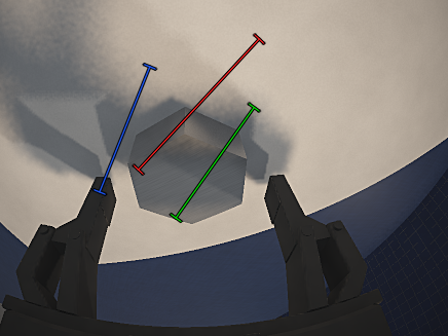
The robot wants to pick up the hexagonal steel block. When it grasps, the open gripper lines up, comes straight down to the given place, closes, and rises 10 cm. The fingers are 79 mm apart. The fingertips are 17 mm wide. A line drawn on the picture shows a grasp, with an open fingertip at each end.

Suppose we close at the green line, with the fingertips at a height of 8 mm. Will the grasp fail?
No.
